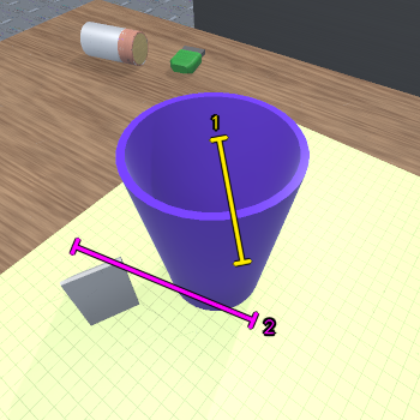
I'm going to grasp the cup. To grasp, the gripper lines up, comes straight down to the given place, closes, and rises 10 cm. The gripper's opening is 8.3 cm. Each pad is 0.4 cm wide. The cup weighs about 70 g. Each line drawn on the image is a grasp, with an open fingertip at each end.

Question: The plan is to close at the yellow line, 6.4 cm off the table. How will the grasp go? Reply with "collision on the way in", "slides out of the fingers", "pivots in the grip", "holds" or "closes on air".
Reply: collision on the way in
